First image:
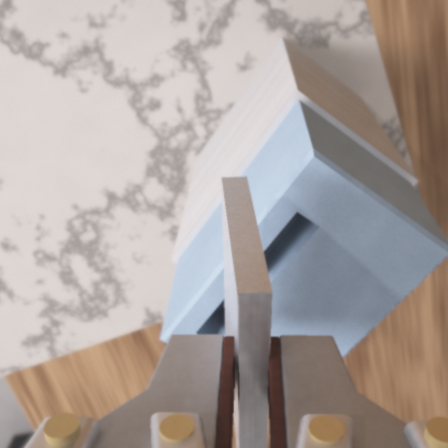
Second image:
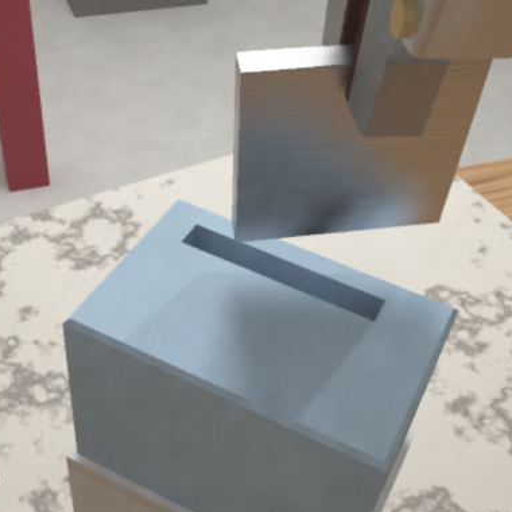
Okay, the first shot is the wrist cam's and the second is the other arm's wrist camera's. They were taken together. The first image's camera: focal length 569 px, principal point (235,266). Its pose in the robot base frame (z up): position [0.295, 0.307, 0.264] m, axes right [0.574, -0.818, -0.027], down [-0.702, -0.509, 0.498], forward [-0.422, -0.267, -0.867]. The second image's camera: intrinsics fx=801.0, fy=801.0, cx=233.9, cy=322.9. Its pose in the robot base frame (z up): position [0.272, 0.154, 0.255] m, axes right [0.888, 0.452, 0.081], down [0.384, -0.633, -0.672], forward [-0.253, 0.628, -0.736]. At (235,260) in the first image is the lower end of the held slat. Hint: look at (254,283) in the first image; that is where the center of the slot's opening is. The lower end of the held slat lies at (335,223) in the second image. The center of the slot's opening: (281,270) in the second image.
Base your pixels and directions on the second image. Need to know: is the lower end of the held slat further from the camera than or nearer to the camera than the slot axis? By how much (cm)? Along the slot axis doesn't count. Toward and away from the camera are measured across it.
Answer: further, 0.77 cm

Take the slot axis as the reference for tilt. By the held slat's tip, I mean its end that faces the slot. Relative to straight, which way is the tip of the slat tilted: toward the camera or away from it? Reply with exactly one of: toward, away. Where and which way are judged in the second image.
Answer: away

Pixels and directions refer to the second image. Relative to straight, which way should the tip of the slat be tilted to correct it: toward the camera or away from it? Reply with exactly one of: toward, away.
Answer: toward

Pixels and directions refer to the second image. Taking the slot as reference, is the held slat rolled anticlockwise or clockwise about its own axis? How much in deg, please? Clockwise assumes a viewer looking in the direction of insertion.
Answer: anticlockwise, 36°

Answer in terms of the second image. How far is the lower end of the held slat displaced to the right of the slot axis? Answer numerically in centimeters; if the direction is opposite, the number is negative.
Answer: 0.87

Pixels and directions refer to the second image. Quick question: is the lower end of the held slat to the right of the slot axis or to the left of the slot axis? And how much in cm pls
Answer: right, 0.87 cm
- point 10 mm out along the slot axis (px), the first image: (254,305)
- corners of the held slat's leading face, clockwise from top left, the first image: (221,177), (246,175), (246,329), (225,330)
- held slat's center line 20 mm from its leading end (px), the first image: (243,317)
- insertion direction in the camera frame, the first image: [0.03, -0.50, 0.87]
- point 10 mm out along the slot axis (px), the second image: (287,232)
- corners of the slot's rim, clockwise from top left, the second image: (196,224), (385,300), (374,321), (180,242)
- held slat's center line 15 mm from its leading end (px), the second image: (345,167)
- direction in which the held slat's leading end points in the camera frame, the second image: [-0.02, 0.58, 0.81]
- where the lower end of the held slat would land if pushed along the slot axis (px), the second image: (328,253)
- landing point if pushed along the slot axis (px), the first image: (236,243)
